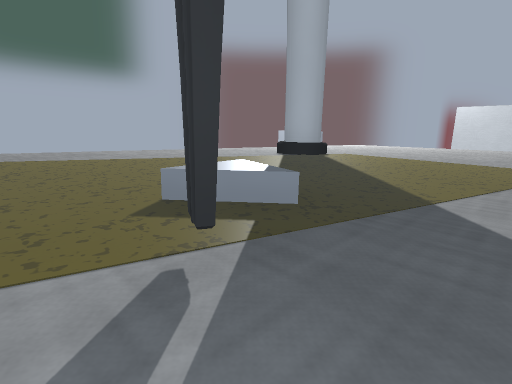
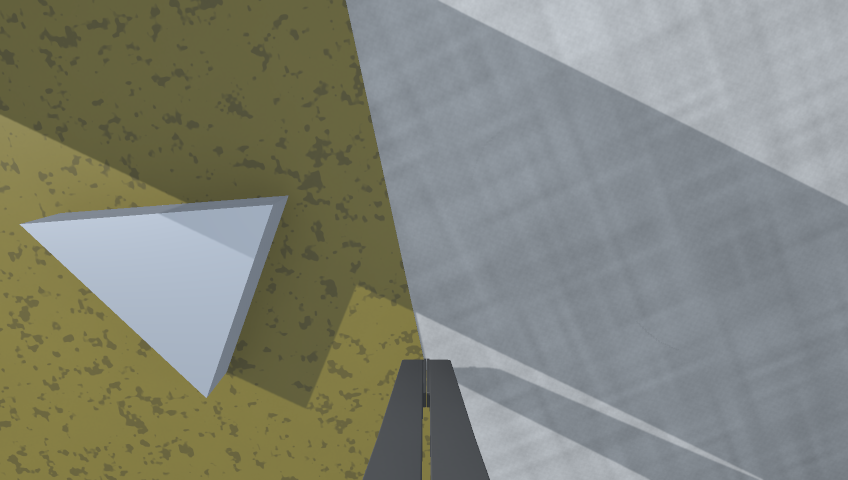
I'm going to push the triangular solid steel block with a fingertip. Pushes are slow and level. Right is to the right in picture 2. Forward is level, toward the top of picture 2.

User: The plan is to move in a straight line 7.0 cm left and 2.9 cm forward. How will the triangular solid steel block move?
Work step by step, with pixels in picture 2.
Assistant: The push goes from [426, 365] to [196, 279].
In picture 2, it goes mostly left.
The center of mass is at [180, 271].
The push's line passes through the center of mass.
Pushing left, through the center of mass, slides it with almost no turn.
Answer: It slides along with almost no turn.
